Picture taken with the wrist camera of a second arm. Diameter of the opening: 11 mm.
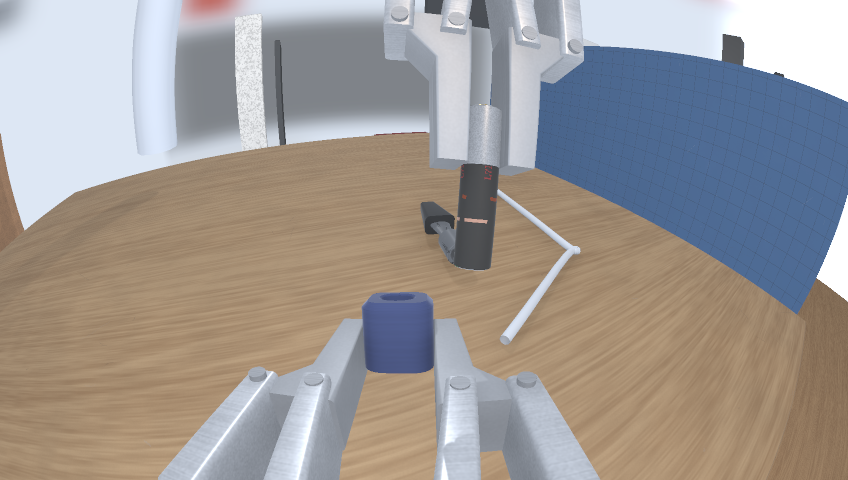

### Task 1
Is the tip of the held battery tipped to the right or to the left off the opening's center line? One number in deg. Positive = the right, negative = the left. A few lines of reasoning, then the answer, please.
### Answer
Tip at (471, 266)
30 mm back along its center line: (480, 158)
If it were straight, that would be at (469, 159)
The difference has a component of 9.7 px to the right
At about 3.56 px/mm, that's 9.7 / 3.56 = 2.7 mm
Its tail end leans asin(2.7 / 30) = 5° that way, so its tip points to the left
=> -5

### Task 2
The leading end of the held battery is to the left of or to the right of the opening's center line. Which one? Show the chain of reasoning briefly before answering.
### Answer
Tip at (471, 266), opening at (397, 296)
Gap along the axis ≈ 11.1 mm
Pushed straight in, it lands at (471, 305)
Its miss has a component of 73.9 px to the right
Scale that way ≈ 3.3 px/mm
Offset = 73.9 / 3.3 = 22.4 mm
=> right

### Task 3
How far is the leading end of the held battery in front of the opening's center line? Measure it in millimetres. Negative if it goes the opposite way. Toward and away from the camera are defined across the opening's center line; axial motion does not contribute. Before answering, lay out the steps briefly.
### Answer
Tip at (471, 266), opening at (397, 296)
Gap along the axis ≈ 11.1 mm
Pushed straight in, it lands at (471, 305)
Its miss has a component of 10.2 px toward the viewer
Scale that way ≈ 0.71 px/mm
Offset = 10.2 / 0.71 = 14.4 mm
=> 14.4
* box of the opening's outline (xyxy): [380, 293, 414, 300]
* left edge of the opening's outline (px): (381, 296)
